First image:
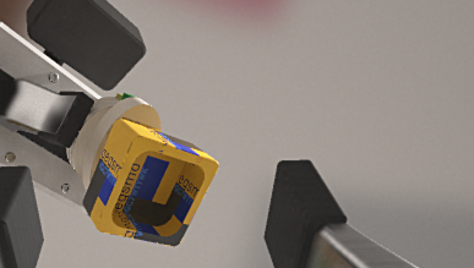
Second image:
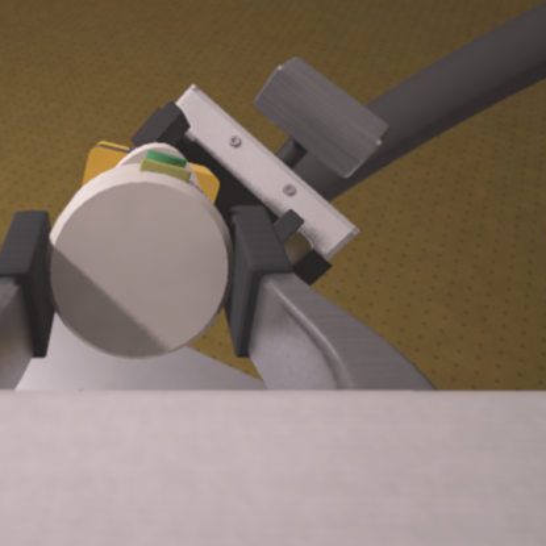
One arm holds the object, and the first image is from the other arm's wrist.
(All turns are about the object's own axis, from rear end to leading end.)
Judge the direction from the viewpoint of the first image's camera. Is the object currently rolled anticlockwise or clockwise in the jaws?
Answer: anticlockwise
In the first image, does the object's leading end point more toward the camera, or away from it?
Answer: toward
